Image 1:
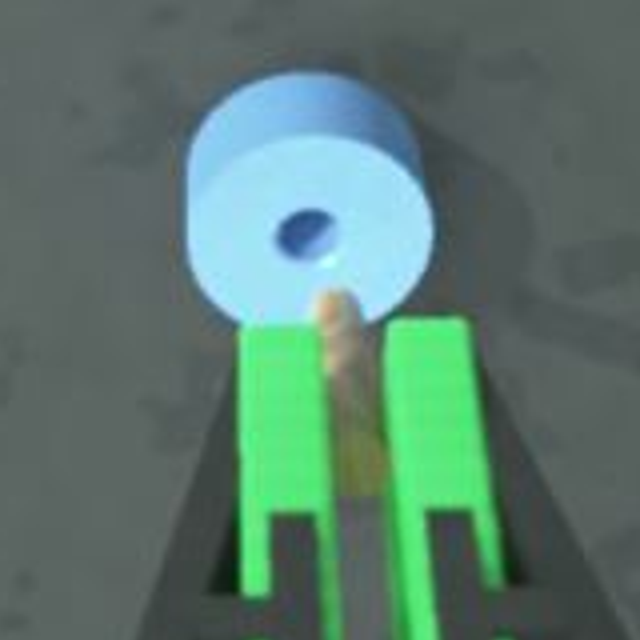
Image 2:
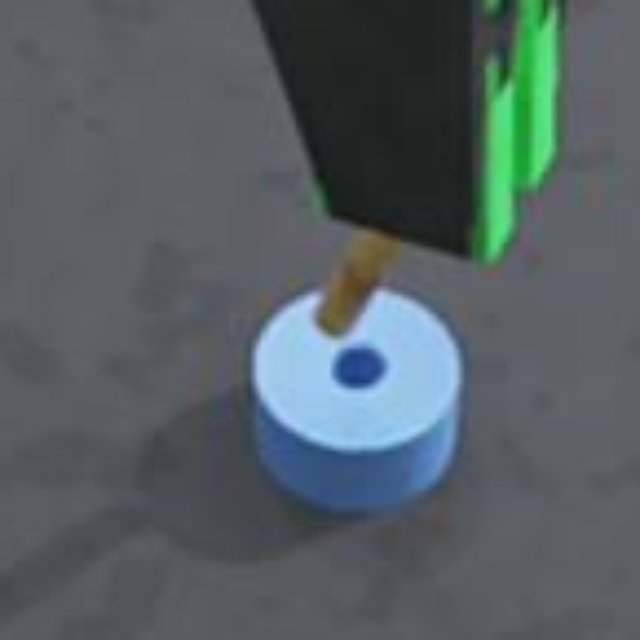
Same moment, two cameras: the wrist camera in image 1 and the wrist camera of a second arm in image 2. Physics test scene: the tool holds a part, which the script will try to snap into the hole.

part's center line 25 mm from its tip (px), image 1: (354, 440)
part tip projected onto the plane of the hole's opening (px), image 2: (332, 371)
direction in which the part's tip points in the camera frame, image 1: [-0.06, -0.15, 0.99]
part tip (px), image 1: (336, 313)
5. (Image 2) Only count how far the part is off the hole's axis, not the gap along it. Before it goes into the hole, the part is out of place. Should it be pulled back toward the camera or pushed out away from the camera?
Pushed out
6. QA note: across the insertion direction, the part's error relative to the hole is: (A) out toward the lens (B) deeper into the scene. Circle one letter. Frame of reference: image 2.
A
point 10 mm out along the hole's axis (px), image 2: (359, 293)
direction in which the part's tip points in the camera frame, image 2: [-0.29, 0.65, 0.70]
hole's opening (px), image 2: (356, 365)
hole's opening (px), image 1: (310, 238)
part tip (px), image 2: (333, 320)
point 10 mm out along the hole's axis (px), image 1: (318, 319)
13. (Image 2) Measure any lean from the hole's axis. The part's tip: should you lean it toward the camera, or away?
toward
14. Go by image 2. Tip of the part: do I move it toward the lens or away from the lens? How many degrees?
Toward the lens, 6.7°
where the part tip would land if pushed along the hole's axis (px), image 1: (330, 257)
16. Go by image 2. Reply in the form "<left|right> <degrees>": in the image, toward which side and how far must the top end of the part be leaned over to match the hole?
left 17.7
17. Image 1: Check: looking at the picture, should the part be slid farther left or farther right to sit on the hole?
Farther left
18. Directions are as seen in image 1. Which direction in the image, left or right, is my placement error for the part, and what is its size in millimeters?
Right, 1 mm
